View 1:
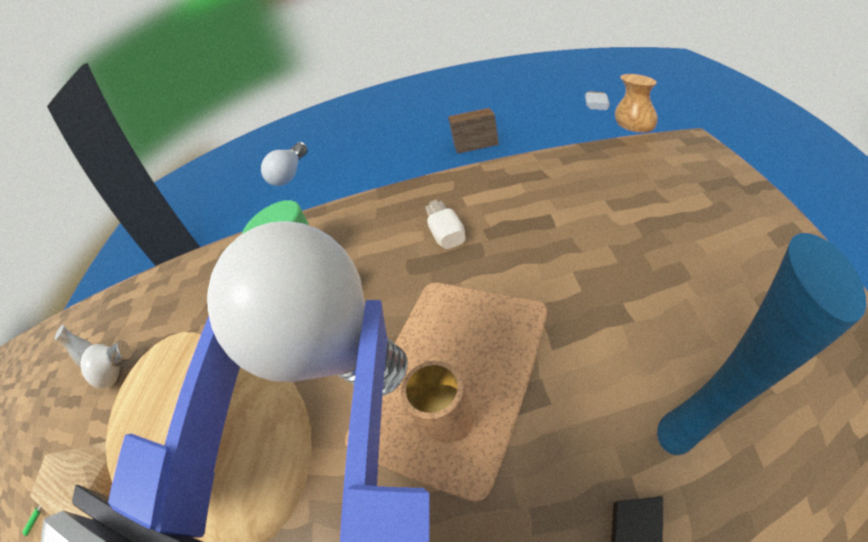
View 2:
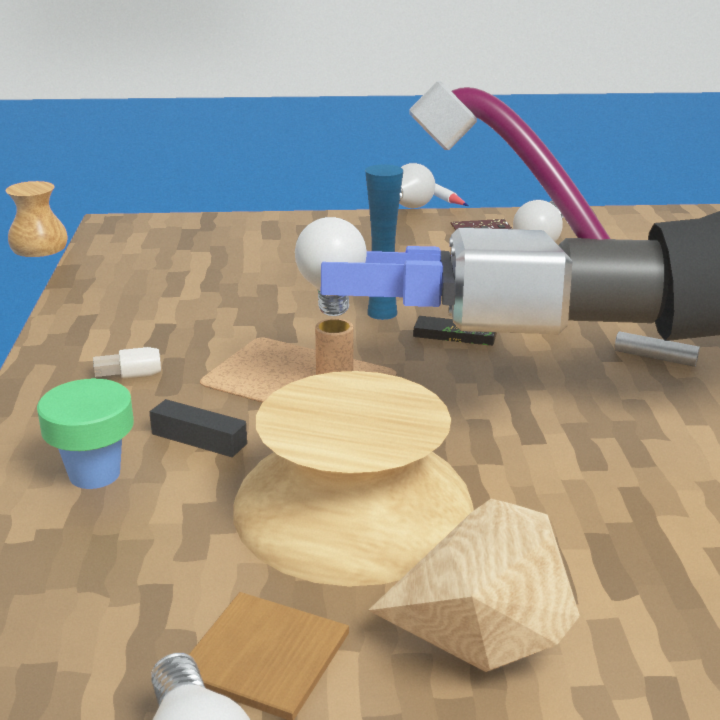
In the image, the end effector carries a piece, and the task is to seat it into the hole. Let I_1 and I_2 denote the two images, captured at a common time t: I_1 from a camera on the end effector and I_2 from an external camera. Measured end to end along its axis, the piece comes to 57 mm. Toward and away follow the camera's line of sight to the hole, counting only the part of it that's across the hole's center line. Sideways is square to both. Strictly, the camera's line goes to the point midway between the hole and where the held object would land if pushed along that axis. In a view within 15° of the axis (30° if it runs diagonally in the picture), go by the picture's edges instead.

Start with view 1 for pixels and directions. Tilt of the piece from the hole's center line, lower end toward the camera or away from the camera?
Toward
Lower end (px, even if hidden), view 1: [386, 371]
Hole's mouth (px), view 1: [431, 388]
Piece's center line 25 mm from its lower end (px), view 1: [326, 331]
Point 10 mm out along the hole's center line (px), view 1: [424, 375]
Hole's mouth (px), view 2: [334, 326]
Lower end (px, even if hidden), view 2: [334, 306]
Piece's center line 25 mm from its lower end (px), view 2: [331, 272]
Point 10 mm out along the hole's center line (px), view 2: [334, 310]
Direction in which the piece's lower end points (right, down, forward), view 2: [0.03, 0.67, 0.74]
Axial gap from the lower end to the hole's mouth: 16.8 mm
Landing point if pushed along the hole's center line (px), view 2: [334, 333]
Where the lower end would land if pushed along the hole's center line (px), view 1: [402, 392]
